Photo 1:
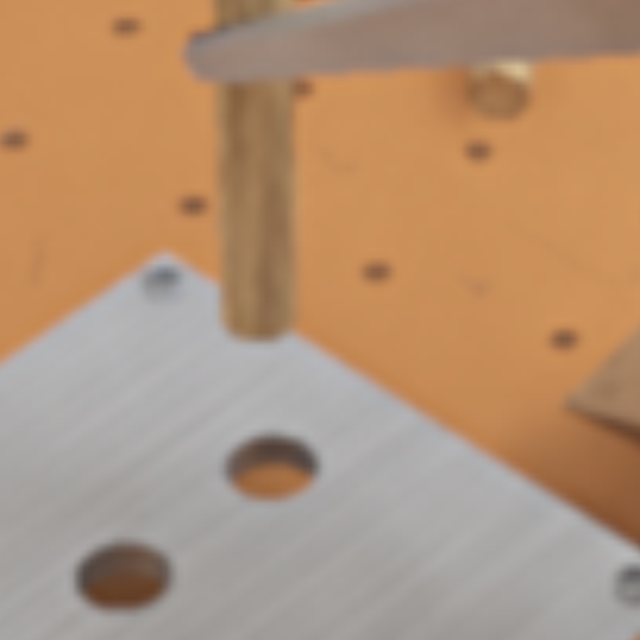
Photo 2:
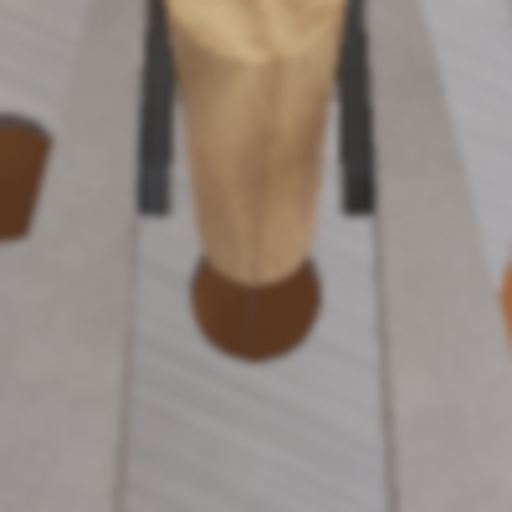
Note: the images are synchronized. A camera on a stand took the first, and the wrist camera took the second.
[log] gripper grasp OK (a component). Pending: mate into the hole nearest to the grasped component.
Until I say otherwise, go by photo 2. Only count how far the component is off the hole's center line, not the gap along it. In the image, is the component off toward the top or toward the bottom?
Top
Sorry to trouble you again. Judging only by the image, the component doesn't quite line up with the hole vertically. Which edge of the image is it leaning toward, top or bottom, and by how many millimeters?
Top, 1.2 mm
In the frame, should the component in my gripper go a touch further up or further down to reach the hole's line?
down
